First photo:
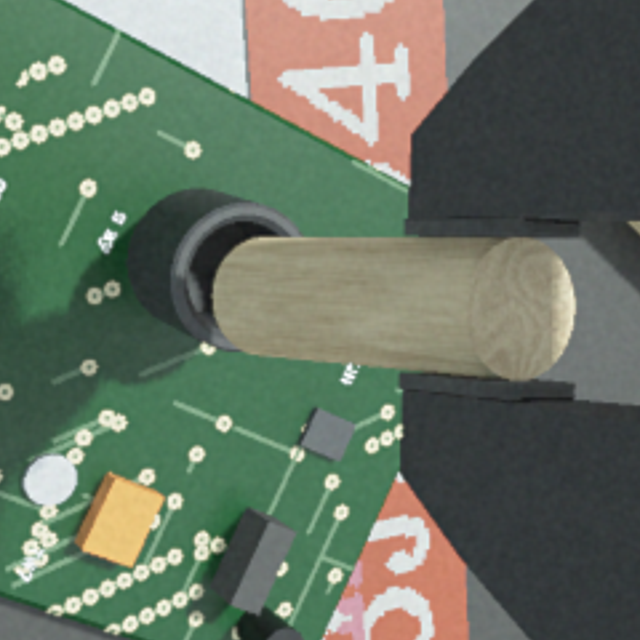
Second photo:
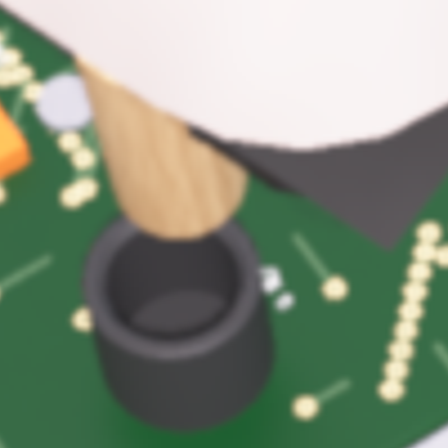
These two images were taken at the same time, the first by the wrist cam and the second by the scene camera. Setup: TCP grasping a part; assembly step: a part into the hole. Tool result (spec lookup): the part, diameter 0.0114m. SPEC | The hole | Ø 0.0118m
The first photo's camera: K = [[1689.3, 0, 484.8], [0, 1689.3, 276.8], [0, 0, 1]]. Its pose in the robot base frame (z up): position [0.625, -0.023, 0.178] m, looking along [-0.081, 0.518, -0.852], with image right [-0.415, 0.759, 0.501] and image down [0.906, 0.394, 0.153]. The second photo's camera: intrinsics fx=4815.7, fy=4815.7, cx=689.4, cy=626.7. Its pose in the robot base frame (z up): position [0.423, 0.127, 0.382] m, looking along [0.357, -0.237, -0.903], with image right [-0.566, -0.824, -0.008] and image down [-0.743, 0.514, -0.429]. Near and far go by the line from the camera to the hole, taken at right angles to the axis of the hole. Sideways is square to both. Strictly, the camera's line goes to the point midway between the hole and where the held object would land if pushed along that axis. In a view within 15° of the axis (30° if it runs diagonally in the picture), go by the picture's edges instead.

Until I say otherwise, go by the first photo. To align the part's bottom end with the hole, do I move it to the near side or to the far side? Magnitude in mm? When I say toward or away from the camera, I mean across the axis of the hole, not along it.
far side, 3 mm
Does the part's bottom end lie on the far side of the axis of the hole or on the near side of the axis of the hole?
near side
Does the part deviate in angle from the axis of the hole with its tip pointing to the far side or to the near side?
near side
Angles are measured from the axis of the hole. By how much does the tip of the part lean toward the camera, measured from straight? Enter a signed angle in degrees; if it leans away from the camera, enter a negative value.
6°
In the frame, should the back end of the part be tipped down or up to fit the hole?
down
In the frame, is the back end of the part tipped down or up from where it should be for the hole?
up
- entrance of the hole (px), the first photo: (244, 278)
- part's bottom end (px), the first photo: (264, 296)
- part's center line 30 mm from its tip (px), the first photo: (460, 305)
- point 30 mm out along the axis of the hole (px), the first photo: (373, 330)
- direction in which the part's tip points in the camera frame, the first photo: [-0.64, -0.02, 0.77]
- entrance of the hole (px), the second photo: (171, 276)
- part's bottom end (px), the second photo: (179, 174)
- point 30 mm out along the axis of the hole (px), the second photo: (132, 93)
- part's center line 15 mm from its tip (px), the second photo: (164, 115)
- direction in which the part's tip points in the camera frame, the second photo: [-0.02, 0.23, 0.97]
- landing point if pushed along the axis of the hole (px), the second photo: (194, 249)
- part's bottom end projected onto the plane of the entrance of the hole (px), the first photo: (215, 276)
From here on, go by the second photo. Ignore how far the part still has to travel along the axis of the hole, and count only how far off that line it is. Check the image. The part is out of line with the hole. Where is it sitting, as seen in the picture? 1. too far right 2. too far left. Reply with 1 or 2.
1
